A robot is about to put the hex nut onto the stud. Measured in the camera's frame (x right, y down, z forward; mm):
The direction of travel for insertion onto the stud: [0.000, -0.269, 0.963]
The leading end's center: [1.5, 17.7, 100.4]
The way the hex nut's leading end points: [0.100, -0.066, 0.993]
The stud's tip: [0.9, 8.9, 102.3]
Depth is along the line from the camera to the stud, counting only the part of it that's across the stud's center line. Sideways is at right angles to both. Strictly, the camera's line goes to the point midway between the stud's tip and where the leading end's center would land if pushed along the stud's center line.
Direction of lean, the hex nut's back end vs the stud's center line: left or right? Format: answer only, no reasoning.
Left
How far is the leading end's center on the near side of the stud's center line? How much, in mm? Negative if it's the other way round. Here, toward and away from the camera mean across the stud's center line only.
-8.0
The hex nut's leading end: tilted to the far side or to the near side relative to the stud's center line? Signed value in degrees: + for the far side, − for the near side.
12
